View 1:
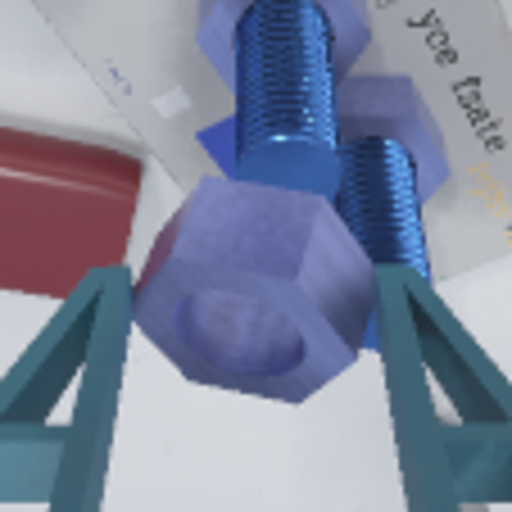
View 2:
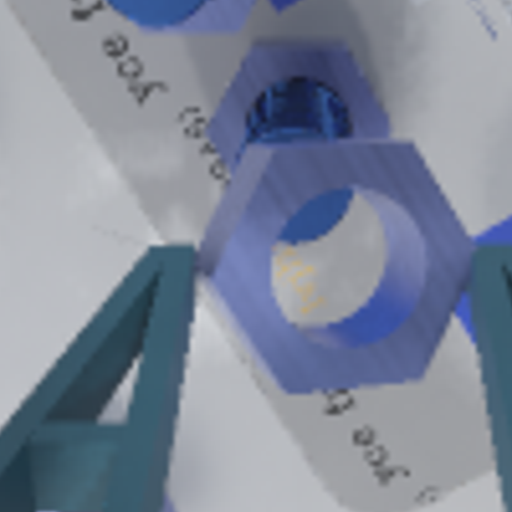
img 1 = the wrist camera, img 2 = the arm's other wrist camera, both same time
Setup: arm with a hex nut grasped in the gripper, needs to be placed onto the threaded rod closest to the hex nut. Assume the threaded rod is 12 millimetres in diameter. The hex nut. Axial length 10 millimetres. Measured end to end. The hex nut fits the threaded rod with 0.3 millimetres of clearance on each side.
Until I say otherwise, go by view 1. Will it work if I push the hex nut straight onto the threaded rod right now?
No. Swing the hex nut's rear end 16° right and 9° to the near side, pivoting on its leading end. Shift the hex nut 2.3 mm right and 2.4 mm to the far side. Then push it straight on.

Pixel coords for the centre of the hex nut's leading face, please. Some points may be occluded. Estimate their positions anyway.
(267,252)

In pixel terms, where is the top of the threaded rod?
(288,181)

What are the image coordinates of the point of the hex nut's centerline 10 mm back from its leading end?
(238,334)

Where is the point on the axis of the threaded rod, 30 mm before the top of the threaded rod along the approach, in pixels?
(296,392)

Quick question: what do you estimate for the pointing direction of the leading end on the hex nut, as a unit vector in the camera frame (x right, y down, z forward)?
[0.27, -0.76, 0.58]

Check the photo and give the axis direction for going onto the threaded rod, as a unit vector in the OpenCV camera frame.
[0.01, -0.68, 0.73]

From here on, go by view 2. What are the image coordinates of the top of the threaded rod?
(292,188)

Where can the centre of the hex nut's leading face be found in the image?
(316,253)

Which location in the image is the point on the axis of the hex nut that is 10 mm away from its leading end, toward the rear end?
(349,268)

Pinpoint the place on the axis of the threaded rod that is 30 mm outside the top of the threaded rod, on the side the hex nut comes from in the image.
(281,282)

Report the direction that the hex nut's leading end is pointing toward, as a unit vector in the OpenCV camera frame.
[-0.26, -0.13, 0.96]

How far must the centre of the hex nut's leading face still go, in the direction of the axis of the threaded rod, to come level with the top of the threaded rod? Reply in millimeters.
14.2 mm

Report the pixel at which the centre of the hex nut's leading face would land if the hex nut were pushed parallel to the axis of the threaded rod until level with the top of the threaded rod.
(317,211)

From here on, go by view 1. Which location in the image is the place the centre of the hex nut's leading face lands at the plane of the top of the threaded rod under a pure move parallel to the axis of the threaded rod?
(266,163)
